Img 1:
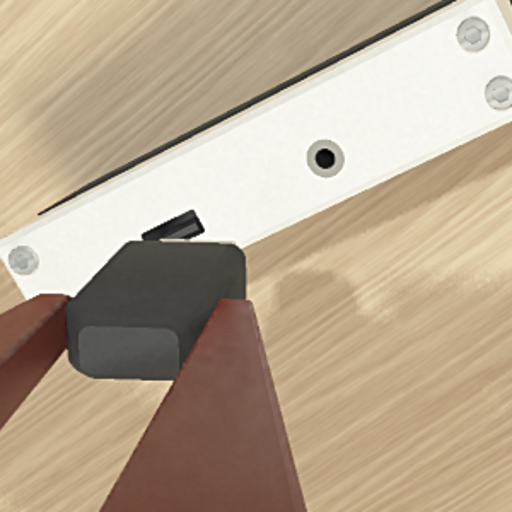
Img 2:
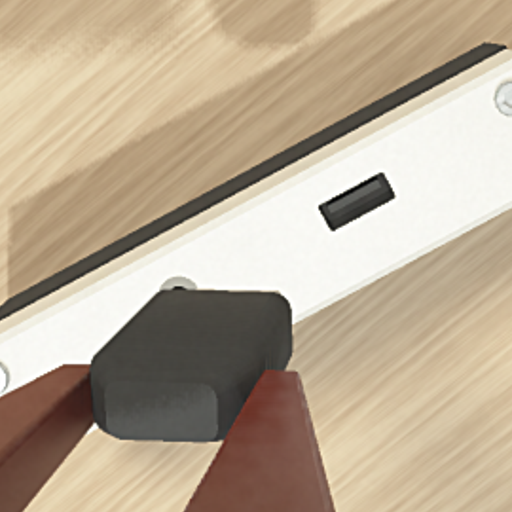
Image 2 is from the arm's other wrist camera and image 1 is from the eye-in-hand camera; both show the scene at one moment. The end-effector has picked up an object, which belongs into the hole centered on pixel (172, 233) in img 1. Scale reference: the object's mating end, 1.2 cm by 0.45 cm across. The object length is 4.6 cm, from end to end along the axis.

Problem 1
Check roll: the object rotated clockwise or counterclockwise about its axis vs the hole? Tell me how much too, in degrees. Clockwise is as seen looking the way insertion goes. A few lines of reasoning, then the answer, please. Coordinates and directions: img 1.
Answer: Across its tip, its midline runs from (160, 252) to (236, 254)
Matched to the hole, that would run from (165, 269) to (231, 236)
So it's rolled about 29° clockwise
Answer: 29° clockwise

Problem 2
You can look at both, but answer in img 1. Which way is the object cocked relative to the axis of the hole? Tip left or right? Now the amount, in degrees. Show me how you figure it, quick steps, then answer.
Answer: Tip at (198, 253)
30 mm back along its center line: (157, 313)
If it were straight, that would be at (126, 320)
The difference has a component of 30.0 px right
At about 7.2 px/mm, that's 30.0 / 7.2 = 4.2 mm
Its tail end leans asin(4.2 / 30) = 8° that way, so its tip points left
Answer: 8° left

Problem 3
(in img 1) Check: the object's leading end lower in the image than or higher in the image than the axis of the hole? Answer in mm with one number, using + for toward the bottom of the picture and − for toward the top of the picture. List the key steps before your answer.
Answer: Tip at (198, 253), hole at (172, 233)
Gap along the axis ≈ 38.4 mm
Pushed straight in, it lands at (263, 192)
Its miss has a component of 45.4 px toward the top of the picture
Scale that way ≈ 5.11 px/mm
Offset = 45.4 / 5.11 = 8.9 mm
Answer: -8.9

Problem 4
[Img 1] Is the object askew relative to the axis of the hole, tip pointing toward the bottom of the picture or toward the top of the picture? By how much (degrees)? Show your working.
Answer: Tip at (198, 253)
30 mm back along its center line: (157, 313)
If it were straight, that would be at (126, 320)
The difference has a component of 8.5 px toward the top of the picture
At about 7.08 px/mm, that's 8.5 / 7.08 = 1.2 mm
Its tail end leans asin(1.2 / 30) = 2° that way, so its tip points toward the bottom of the picture
Answer: 2° down

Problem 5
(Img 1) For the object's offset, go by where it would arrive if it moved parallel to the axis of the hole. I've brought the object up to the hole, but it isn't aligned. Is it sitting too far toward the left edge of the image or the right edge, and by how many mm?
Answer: The right edge, 18.3 mm

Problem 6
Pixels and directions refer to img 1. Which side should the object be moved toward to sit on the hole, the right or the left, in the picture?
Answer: left
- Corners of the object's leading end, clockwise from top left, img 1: (159, 238), (236, 240), (236, 268), (160, 265)
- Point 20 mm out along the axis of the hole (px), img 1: (134, 265)
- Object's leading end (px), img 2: (239, 304)
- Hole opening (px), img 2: (357, 201)
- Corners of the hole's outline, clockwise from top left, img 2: (316, 206), (382, 170), (397, 197), (331, 232)
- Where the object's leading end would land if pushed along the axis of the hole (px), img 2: (249, 256)

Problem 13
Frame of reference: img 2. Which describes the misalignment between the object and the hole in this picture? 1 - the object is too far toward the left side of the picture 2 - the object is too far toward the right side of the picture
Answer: 1

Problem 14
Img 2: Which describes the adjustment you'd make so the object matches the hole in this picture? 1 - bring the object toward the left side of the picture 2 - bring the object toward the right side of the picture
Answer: 2
